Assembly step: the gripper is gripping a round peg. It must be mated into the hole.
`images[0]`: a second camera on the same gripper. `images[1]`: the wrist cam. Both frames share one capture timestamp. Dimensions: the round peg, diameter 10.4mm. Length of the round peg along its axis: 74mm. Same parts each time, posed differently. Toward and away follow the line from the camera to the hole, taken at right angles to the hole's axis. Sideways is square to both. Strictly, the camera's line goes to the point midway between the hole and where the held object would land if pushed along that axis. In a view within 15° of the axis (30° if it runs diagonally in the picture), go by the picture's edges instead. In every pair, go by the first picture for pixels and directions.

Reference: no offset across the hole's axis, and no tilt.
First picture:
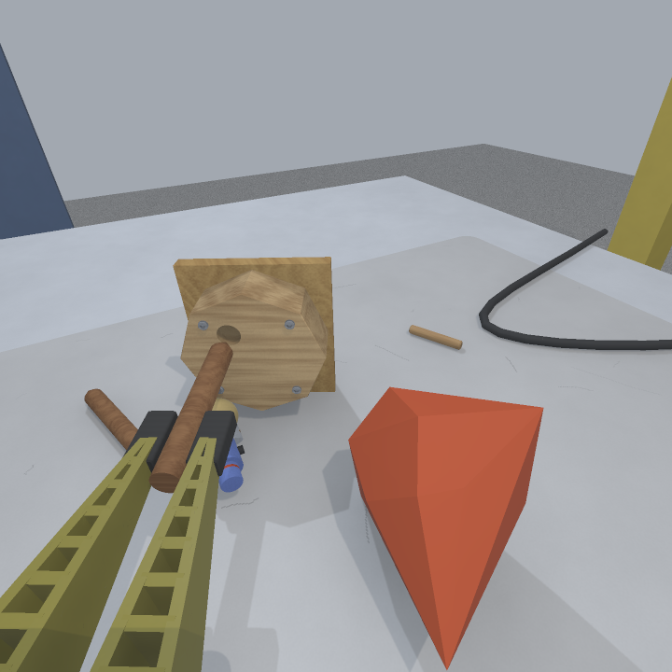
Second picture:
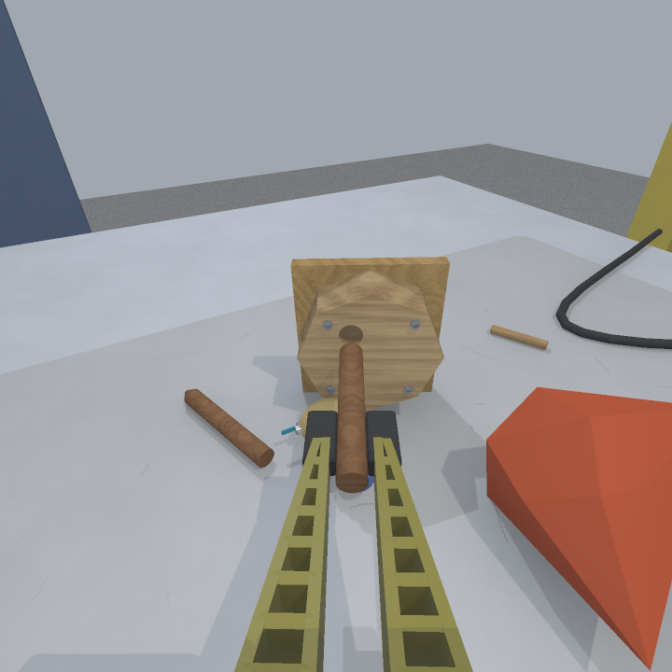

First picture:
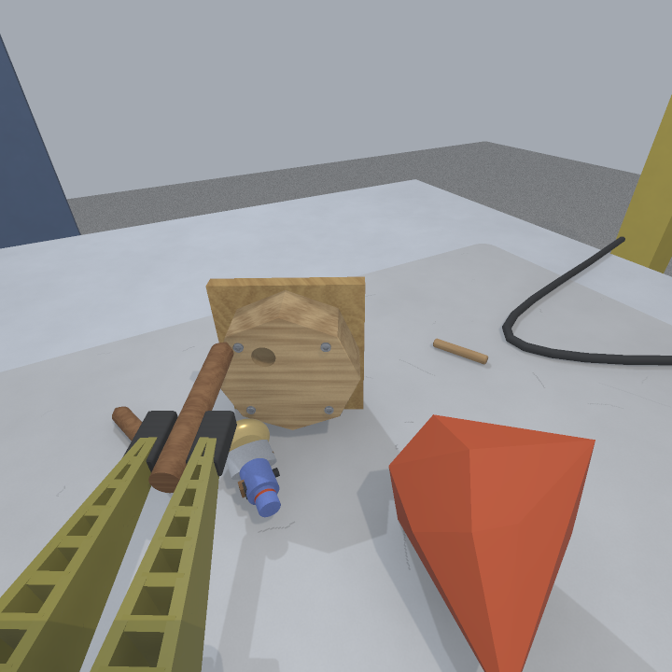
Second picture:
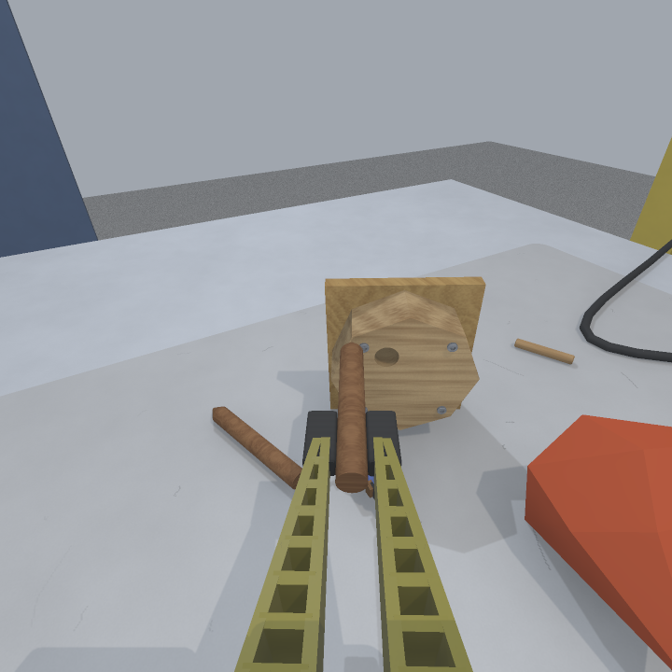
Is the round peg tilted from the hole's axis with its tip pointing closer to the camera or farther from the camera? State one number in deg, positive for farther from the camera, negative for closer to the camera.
0
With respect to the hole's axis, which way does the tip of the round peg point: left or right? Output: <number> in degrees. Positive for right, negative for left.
0
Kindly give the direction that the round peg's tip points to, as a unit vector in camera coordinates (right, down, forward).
[0.03, -0.57, 0.82]
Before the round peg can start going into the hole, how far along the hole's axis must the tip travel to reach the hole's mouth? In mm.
0.2 mm

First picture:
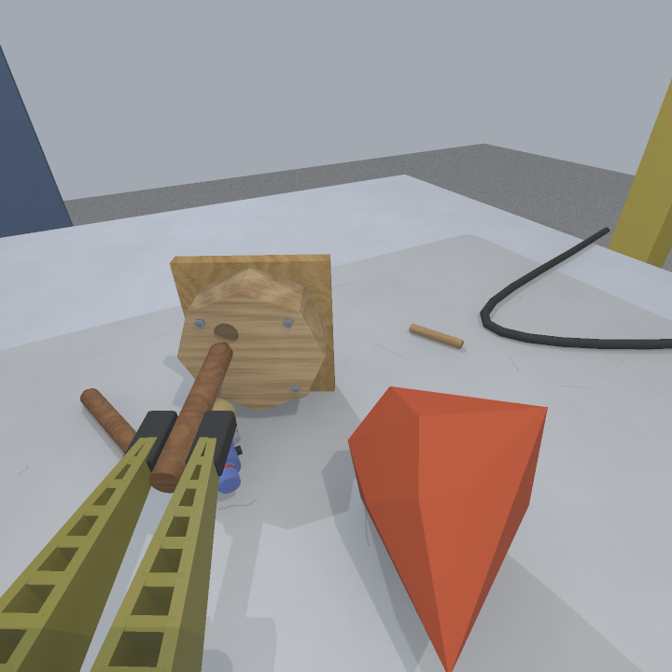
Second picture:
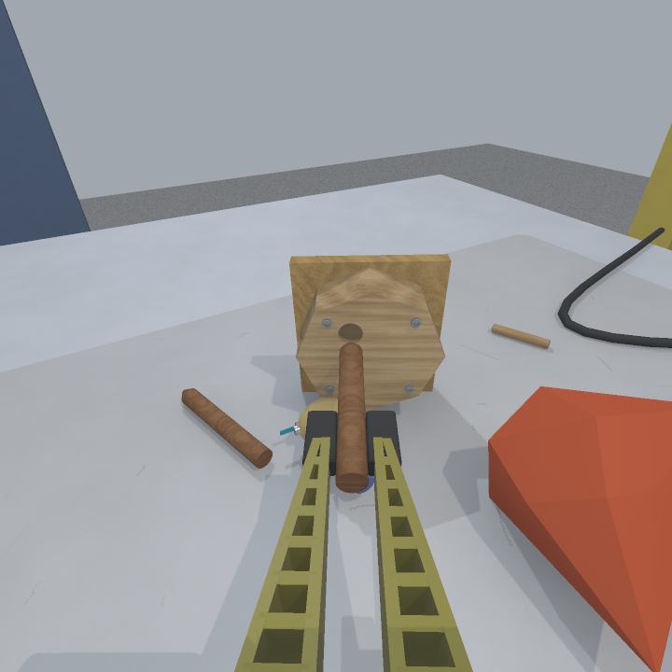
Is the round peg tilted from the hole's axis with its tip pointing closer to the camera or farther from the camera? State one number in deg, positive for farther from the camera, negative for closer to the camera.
0
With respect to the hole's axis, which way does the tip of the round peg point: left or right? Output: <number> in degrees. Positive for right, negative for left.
0
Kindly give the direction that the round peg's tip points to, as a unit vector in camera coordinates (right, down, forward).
[0.03, -0.57, 0.82]
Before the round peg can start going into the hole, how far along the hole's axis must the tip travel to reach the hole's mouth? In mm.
4.8 mm

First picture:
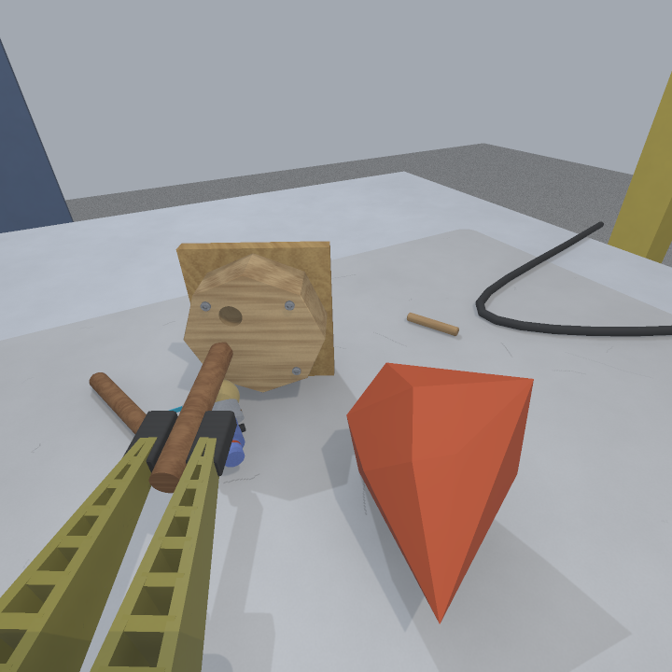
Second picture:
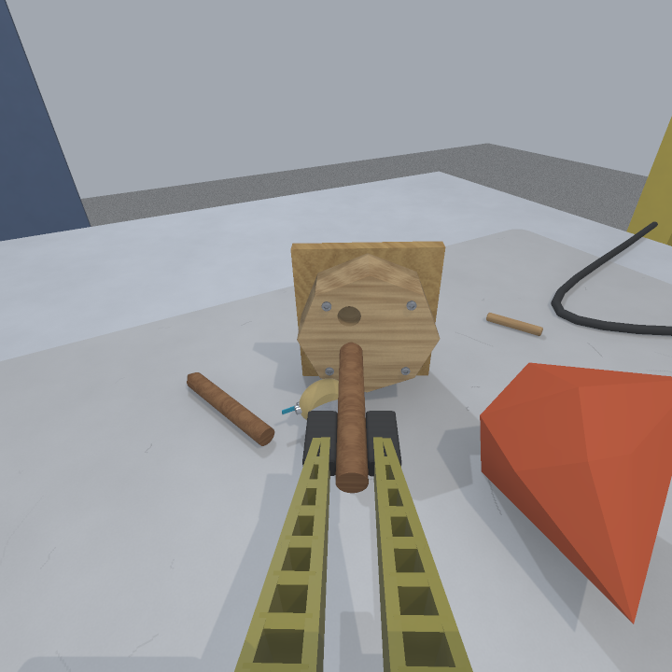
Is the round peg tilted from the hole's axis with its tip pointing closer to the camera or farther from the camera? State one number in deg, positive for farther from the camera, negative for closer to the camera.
0
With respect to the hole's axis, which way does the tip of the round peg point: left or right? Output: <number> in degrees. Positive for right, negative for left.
0
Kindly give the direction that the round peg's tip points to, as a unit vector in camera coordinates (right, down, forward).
[0.03, -0.57, 0.82]
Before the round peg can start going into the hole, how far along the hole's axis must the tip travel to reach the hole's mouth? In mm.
17.1 mm

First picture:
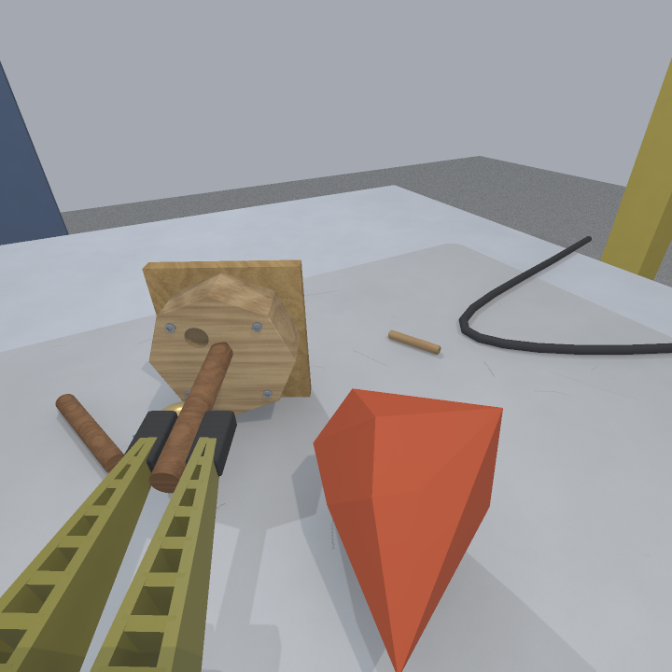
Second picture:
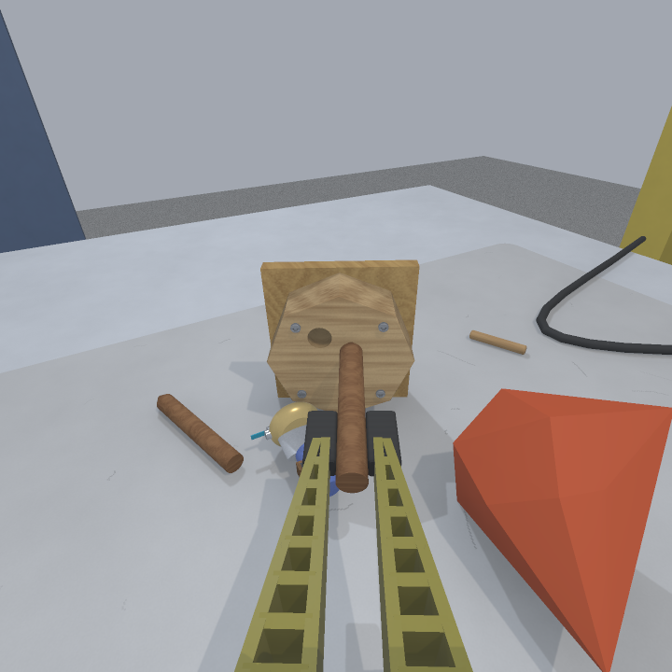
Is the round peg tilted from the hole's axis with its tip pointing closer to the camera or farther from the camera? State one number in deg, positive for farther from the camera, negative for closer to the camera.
-1
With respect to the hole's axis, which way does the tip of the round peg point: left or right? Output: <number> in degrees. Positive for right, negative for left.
-1
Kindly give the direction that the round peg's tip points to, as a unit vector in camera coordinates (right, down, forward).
[0.03, -0.57, 0.82]
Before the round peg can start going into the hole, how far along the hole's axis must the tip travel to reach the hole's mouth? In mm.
4.8 mm
